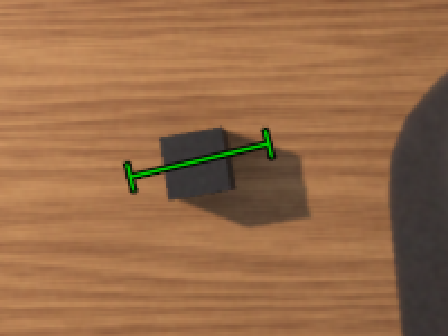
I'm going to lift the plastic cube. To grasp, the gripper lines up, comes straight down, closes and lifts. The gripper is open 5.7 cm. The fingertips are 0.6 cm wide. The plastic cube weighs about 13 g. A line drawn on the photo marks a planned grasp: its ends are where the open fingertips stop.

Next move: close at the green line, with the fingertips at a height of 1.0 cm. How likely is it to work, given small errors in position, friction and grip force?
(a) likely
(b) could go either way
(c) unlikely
a
